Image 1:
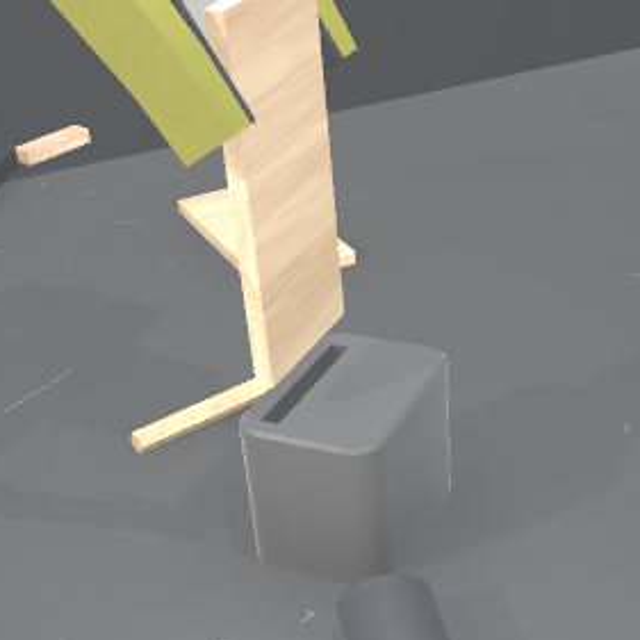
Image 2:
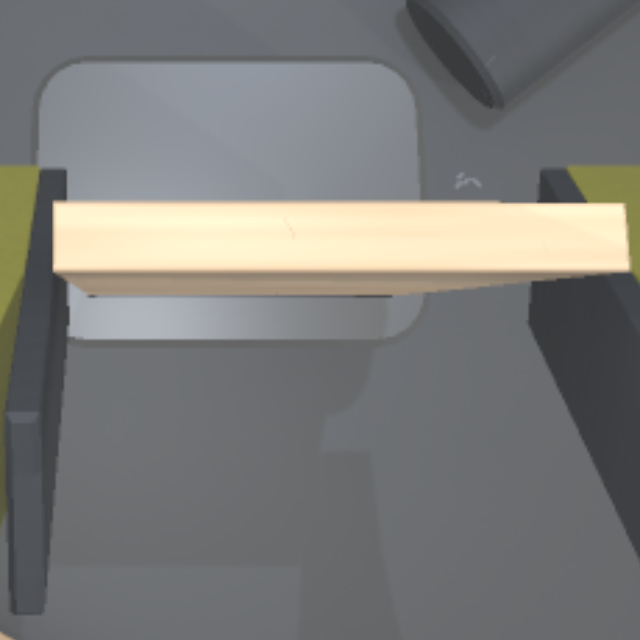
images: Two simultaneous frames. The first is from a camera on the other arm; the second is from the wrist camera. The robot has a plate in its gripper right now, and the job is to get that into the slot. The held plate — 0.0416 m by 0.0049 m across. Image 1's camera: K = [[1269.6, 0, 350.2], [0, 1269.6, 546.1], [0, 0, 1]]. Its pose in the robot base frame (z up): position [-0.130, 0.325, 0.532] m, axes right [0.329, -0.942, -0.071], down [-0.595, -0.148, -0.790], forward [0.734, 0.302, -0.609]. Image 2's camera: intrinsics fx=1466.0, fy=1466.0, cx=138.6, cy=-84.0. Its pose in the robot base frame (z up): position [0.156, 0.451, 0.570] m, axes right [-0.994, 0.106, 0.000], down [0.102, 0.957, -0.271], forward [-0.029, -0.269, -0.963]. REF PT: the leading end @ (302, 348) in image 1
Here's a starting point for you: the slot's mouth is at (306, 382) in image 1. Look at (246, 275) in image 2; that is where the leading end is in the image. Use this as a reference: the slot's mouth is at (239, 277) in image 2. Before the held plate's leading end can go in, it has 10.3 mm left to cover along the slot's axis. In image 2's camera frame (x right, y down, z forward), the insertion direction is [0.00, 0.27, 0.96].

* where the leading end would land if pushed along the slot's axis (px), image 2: (241, 278)
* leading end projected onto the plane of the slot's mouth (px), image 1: (305, 382)
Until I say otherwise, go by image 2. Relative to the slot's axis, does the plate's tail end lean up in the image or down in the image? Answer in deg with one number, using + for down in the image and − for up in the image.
0
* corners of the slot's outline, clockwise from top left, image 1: (331, 344), (348, 347), (278, 424), (260, 420)
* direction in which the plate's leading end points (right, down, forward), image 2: [0.00, 0.27, 0.96]
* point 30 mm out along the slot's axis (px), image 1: (295, 279)
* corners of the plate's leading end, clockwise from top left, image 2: (88, 256), (403, 256), (404, 294), (88, 294)
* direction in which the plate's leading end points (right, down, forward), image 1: [0.08, 0.79, 0.61]
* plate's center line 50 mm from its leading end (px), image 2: (284, 259)
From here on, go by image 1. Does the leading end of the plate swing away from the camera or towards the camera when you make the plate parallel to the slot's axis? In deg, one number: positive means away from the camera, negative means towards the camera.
0
